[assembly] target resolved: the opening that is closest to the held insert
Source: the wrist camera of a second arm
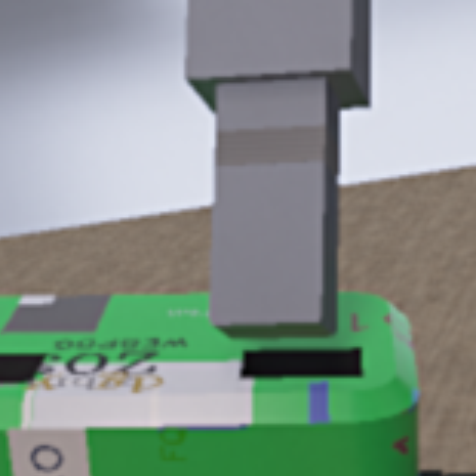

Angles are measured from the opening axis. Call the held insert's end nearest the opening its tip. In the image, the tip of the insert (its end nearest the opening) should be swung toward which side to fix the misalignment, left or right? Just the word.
right

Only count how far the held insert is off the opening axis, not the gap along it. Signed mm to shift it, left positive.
-2.0 mm

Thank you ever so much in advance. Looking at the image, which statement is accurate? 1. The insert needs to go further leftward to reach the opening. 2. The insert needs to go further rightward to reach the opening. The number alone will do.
2

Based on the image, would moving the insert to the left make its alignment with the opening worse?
Yes

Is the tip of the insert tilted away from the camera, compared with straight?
No

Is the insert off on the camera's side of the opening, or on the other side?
the camera's side
